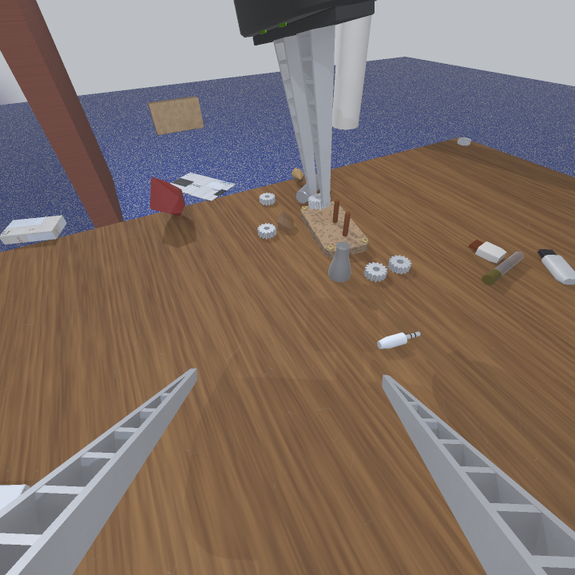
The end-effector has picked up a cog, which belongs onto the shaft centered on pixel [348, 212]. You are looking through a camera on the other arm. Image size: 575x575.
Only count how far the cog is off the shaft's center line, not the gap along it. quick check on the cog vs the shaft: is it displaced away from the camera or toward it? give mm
toward the camera, 17.8 mm
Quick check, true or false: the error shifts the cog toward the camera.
True
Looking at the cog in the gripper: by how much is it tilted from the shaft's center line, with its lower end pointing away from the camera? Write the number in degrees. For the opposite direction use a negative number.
-5
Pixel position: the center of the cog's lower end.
[319, 204]
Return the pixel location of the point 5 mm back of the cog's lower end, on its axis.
[319, 199]
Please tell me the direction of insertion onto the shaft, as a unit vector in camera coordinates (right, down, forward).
[0.02, 0.72, 0.70]
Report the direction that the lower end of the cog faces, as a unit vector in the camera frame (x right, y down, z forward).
[0.17, 0.78, 0.61]
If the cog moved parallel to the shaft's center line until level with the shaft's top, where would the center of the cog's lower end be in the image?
[318, 220]
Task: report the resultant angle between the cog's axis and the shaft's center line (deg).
11
